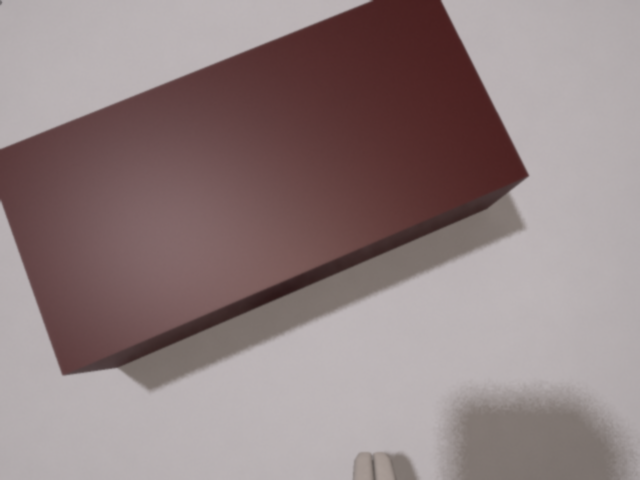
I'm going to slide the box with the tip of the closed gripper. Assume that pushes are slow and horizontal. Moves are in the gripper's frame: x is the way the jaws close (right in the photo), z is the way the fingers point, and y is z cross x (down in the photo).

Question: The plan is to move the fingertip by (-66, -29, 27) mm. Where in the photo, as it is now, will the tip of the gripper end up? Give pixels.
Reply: (43, 251)

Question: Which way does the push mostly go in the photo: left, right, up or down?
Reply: left

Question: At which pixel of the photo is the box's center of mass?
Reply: (263, 185)

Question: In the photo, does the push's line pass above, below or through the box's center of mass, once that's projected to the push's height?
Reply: Below it

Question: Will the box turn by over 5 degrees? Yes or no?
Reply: Yes
